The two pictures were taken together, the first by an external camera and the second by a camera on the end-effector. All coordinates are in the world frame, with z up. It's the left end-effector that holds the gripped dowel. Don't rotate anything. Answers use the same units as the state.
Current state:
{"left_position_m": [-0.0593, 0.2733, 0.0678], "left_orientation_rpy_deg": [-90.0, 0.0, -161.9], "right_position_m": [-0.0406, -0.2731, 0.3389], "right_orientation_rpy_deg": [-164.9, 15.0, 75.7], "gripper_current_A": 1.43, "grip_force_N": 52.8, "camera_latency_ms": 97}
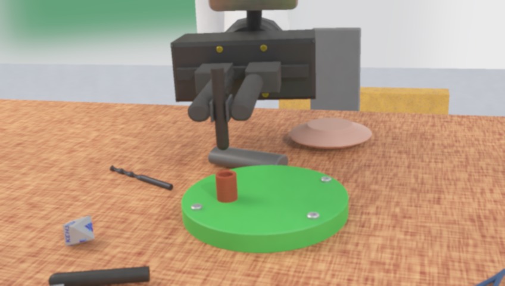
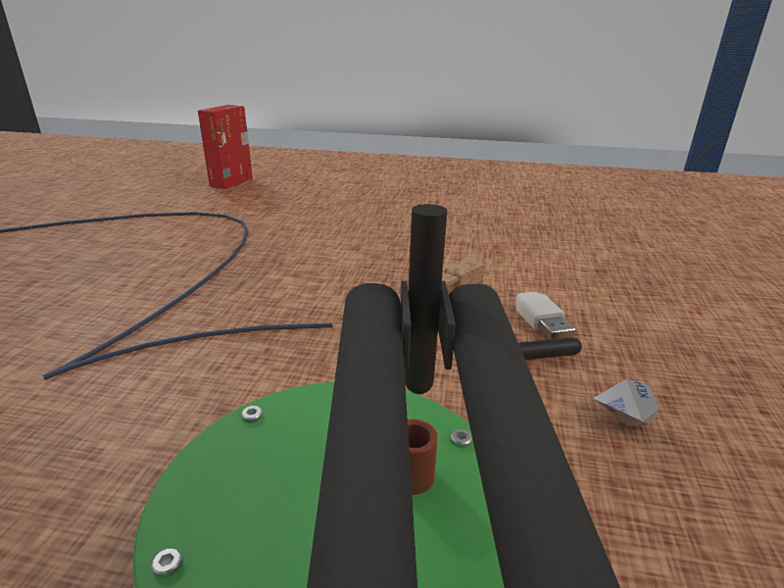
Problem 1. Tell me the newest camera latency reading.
97 ms
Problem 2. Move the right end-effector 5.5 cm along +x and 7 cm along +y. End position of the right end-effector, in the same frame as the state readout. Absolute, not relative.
[0.0144, -0.2031, 0.3389]
